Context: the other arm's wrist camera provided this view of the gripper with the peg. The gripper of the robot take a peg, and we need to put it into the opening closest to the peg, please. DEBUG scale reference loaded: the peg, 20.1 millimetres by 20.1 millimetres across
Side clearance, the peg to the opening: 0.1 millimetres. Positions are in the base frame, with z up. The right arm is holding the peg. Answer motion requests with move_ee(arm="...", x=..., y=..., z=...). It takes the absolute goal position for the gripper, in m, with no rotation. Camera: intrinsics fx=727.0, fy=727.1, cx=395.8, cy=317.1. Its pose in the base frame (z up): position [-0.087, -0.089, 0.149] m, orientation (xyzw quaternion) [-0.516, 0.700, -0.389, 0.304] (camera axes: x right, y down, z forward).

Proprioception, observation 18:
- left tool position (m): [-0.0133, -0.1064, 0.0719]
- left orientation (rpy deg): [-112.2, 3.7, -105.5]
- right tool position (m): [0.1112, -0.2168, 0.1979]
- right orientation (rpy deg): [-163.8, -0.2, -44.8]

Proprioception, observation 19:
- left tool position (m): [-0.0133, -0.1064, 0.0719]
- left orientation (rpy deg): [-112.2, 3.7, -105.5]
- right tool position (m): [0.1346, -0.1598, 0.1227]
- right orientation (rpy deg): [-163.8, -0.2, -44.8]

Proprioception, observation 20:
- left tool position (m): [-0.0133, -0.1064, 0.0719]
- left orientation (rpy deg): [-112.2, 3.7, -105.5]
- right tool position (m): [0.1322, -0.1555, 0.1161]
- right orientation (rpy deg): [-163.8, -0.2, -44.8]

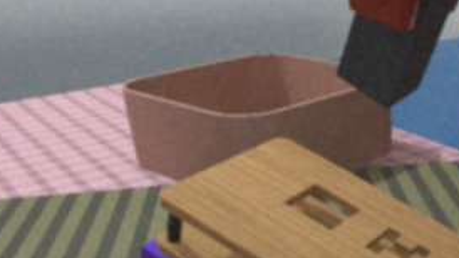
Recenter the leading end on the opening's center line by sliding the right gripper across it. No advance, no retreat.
move_ee(arm="right", x=0.1325, y=-0.1482, z=0.1180)
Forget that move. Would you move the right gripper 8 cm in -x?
move_ee(arm="right", x=0.0522, y=-0.1555, z=0.1161)
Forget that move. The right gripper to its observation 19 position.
move_ee(arm="right", x=0.1346, y=-0.1598, z=0.1227)
